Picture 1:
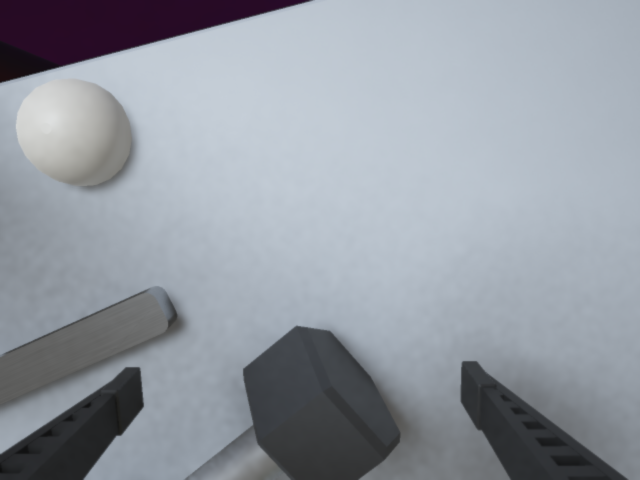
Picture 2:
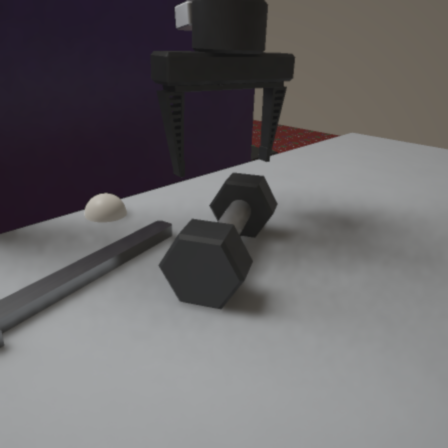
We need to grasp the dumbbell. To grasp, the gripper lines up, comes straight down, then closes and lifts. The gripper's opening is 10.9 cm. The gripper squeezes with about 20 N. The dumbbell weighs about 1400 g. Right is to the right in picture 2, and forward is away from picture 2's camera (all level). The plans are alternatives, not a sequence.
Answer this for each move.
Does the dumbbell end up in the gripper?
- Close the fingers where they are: No.
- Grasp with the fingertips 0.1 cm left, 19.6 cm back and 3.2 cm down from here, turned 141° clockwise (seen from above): No.
